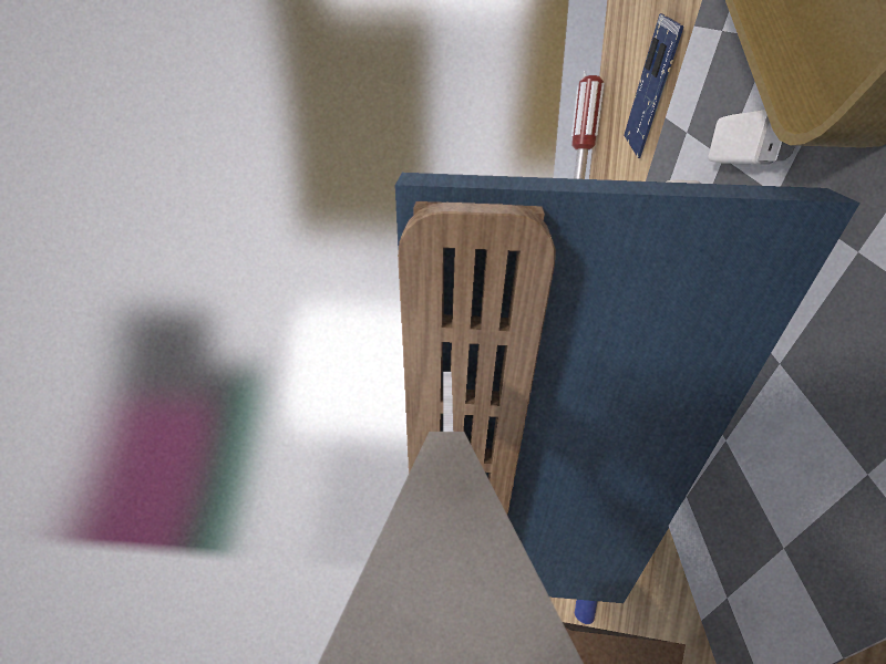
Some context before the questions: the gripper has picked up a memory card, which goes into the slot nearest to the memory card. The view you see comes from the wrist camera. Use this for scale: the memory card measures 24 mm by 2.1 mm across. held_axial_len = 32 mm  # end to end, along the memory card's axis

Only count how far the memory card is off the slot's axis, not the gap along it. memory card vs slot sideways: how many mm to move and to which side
1.4 mm, left
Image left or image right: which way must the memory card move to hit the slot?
Image left
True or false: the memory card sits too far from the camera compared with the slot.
False
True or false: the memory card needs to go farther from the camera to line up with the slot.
True
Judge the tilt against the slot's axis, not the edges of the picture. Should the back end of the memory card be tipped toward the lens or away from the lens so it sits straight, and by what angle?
Away from the lens, 6°
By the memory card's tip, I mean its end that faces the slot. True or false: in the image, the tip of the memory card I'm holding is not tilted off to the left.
False
